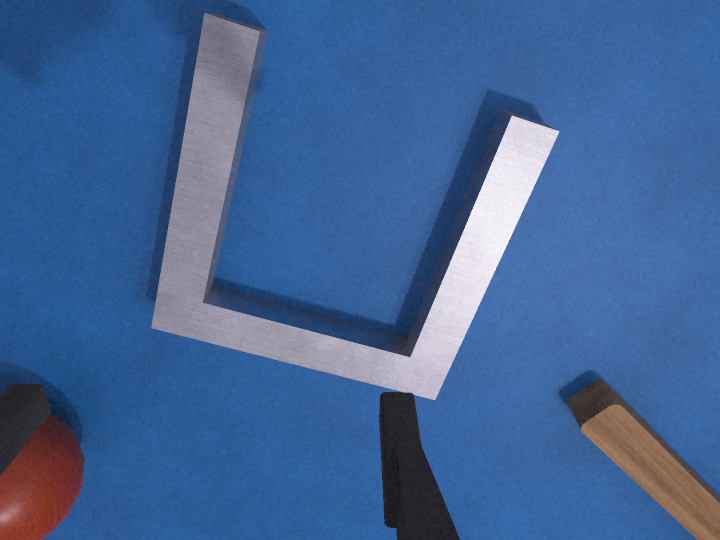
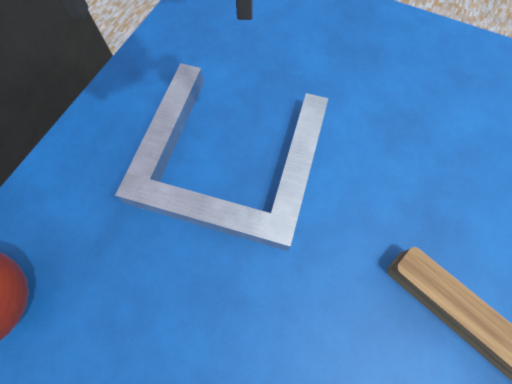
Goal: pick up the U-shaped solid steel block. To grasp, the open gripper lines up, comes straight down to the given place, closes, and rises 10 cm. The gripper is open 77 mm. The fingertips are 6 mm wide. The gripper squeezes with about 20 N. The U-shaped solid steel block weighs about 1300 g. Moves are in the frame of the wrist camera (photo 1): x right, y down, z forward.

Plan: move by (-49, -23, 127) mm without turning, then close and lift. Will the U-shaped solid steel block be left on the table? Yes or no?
Yes
